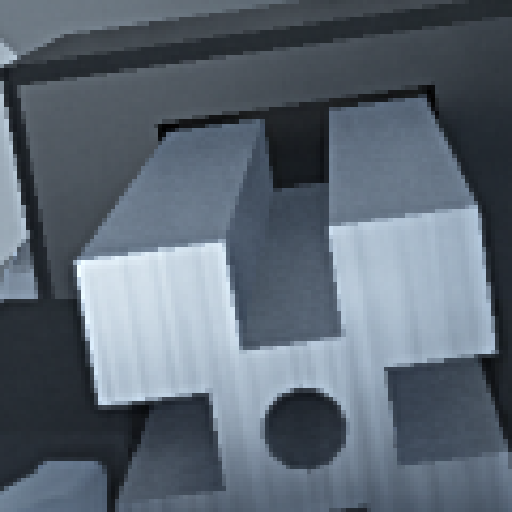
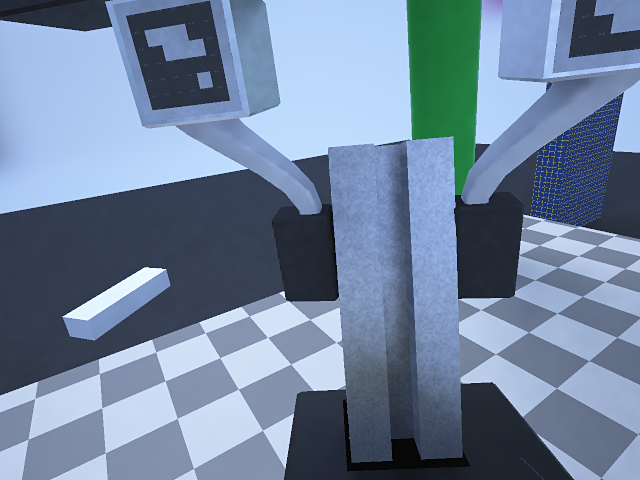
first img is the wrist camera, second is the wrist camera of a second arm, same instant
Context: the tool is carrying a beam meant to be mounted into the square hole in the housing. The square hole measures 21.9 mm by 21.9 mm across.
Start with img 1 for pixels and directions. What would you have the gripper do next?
It's lined up and straight, so slide it straight in.
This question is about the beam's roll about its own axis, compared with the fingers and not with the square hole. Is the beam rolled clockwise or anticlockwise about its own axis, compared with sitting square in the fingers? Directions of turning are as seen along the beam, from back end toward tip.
anticlockwise
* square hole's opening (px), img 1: (314, 241)
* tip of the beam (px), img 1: (314, 240)
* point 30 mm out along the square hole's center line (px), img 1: (314, 319)
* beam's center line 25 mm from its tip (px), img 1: (310, 303)
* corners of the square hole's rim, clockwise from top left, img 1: (156, 123), (434, 84), (470, 356), (198, 393)
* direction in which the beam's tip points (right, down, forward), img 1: [0.00, -0.20, 0.98]
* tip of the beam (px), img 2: (396, 424)
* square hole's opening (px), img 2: (397, 428)
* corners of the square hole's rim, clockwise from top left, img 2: (342, 399), (435, 395), (470, 466), (347, 471)
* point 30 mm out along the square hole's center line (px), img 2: (390, 288)
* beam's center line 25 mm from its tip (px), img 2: (390, 309)
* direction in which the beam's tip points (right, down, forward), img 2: [0.08, 0.99, 0.14]
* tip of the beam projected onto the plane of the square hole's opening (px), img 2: (396, 427)
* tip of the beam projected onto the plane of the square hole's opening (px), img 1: (314, 238)
